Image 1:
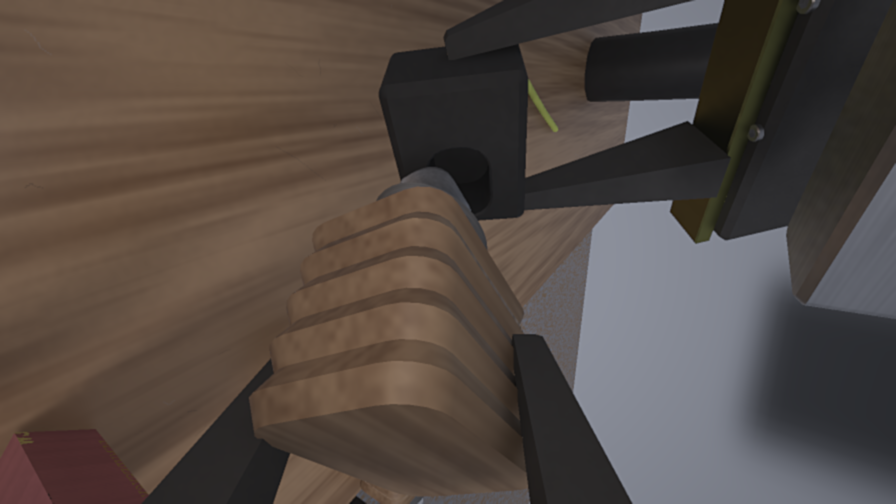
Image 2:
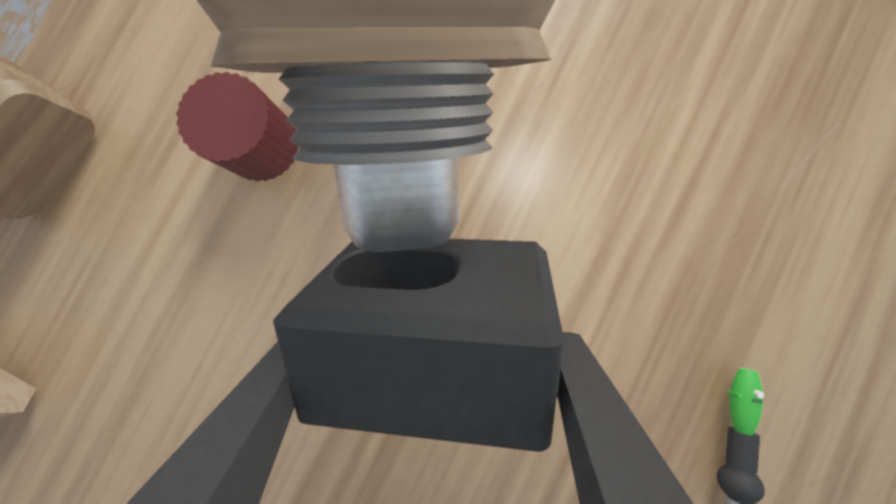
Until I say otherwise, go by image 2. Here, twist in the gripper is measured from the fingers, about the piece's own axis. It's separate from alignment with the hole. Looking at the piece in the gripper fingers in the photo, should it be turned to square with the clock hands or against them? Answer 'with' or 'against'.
with
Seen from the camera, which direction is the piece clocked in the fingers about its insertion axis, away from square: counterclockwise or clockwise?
counterclockwise
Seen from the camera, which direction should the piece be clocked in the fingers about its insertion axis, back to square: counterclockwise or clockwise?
clockwise
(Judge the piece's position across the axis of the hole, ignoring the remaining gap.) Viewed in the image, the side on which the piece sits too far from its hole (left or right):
Right
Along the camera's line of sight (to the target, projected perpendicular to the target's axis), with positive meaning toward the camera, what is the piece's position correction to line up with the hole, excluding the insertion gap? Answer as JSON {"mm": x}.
{"mm": 6.7}
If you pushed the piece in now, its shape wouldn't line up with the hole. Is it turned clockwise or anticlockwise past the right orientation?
It's turned anticlockwise past it.
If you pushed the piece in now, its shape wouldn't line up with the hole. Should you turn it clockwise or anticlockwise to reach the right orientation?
Turn it clockwise.
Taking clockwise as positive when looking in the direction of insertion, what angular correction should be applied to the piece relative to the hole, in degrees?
20°
